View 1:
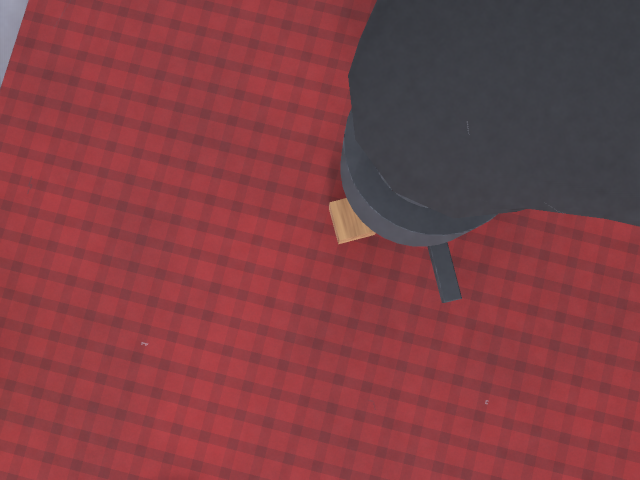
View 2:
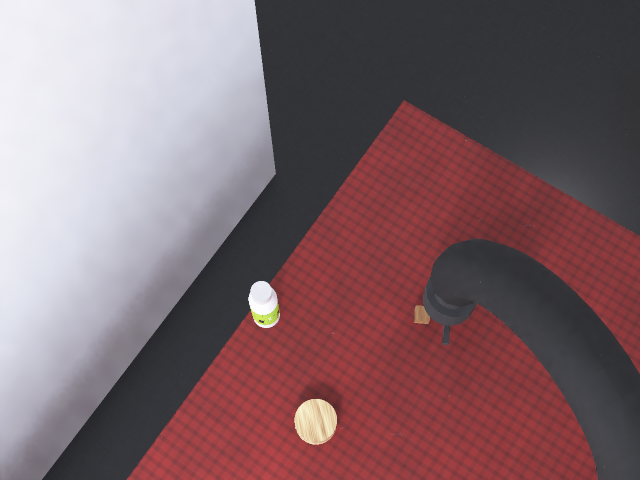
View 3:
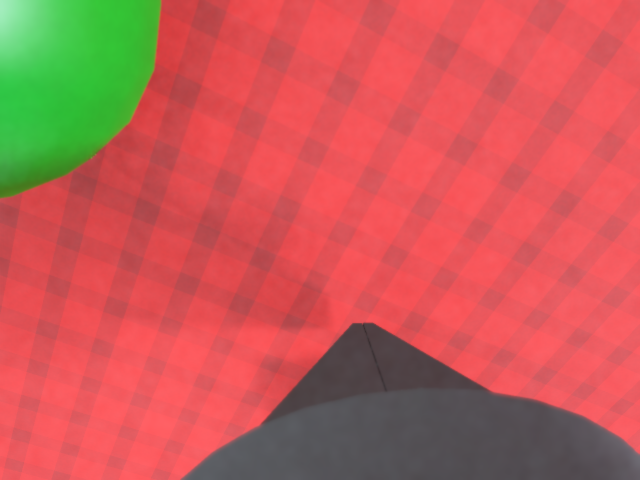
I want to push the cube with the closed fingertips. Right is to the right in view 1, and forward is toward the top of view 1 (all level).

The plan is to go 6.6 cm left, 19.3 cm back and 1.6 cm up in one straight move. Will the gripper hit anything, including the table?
Yes
